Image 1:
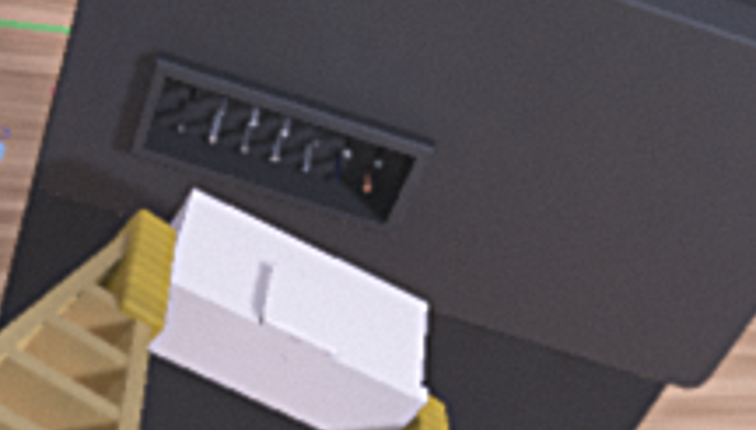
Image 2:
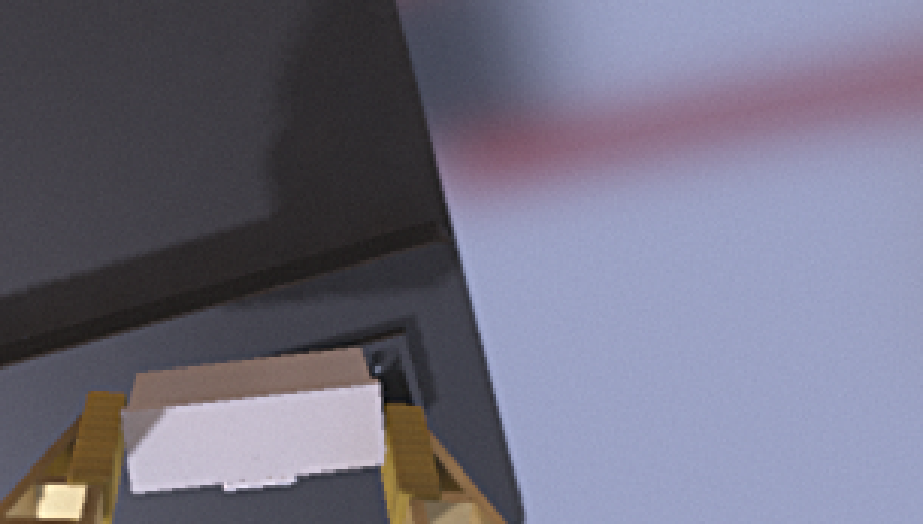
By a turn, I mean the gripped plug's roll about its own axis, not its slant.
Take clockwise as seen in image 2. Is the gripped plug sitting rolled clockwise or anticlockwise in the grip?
anticlockwise

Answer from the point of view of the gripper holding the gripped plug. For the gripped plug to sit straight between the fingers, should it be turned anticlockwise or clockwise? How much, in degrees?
9.6° clockwise
